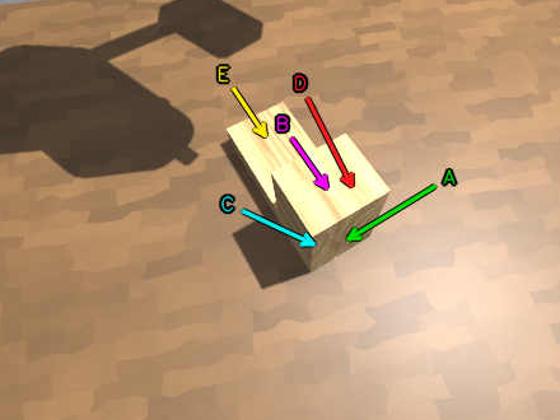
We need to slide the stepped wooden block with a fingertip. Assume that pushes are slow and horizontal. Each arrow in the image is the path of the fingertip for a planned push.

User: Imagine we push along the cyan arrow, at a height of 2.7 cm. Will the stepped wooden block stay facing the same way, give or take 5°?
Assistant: No
